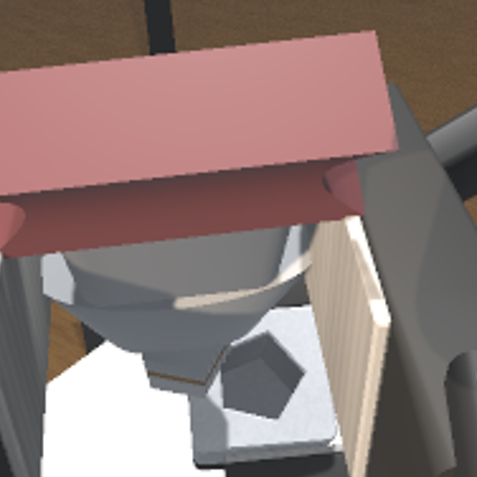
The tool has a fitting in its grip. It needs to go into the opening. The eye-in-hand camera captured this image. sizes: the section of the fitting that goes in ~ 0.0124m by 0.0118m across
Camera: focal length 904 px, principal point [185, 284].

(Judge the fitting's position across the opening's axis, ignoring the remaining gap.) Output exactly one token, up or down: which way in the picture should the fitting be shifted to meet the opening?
down
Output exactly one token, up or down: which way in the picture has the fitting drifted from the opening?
up
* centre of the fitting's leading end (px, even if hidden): [185, 360]
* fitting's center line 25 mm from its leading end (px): [181, 316]
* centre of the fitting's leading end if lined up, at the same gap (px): [261, 367]
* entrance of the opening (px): [258, 377]
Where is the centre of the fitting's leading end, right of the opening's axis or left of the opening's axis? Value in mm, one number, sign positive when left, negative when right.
11
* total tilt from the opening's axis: 0°
